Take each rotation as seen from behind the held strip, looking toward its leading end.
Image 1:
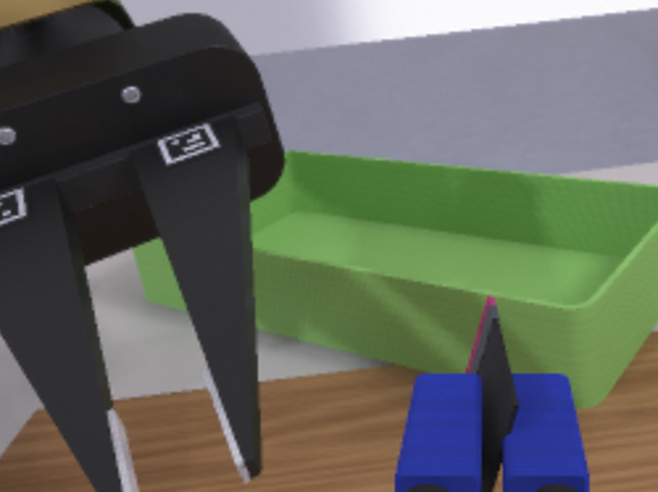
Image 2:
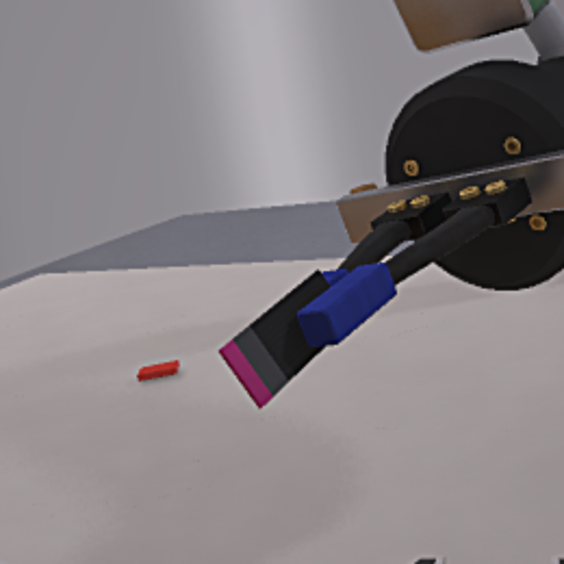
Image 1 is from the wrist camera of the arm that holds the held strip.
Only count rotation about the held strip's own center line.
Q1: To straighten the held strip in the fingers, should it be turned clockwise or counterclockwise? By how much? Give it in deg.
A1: 15.8° counterclockwise
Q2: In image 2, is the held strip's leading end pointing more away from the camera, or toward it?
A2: Toward
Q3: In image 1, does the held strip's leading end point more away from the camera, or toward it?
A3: Away
